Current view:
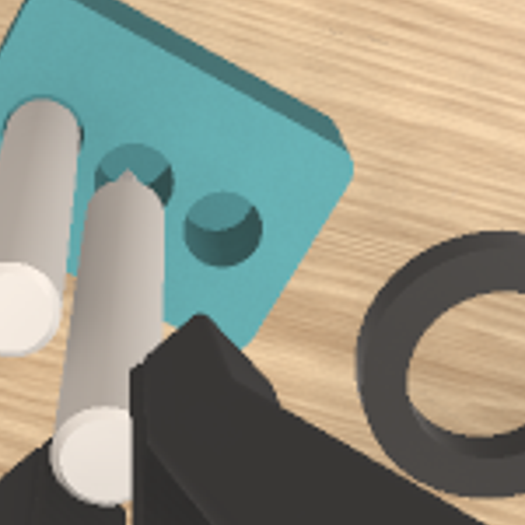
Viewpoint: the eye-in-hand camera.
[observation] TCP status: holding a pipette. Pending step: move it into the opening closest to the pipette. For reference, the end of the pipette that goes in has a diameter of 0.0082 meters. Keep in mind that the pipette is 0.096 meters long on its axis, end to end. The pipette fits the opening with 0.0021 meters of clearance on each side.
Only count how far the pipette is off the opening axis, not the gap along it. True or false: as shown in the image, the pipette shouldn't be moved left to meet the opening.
True

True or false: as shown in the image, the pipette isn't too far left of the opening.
False

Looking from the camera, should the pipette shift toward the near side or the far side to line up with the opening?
Far side

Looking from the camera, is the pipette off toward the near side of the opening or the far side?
Near side

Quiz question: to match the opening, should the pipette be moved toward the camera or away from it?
Away from it
